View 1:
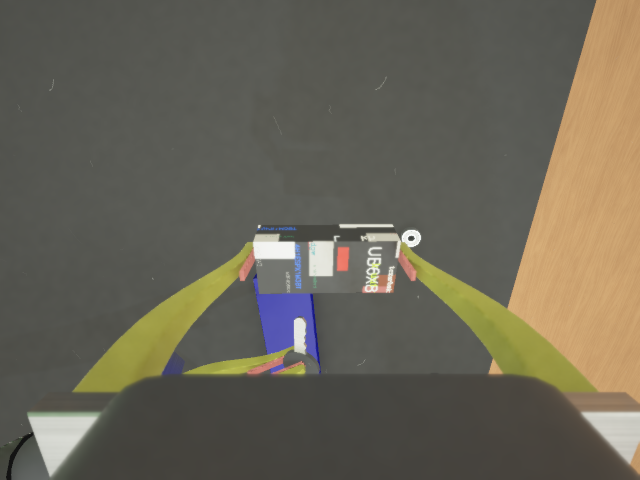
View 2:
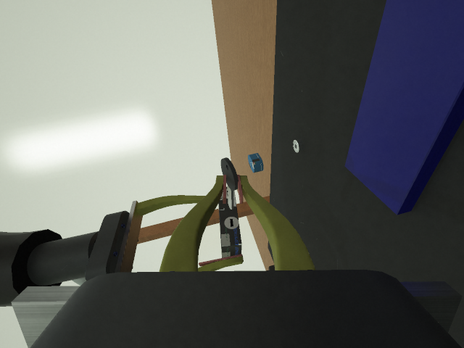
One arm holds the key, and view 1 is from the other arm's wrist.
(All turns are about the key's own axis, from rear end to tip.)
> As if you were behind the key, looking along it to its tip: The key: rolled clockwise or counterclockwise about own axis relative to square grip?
Counterclockwise

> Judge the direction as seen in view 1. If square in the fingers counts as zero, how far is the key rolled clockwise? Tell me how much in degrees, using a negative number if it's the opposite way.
25

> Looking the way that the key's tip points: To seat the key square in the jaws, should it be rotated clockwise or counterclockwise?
Clockwise

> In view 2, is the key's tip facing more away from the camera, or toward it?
Away
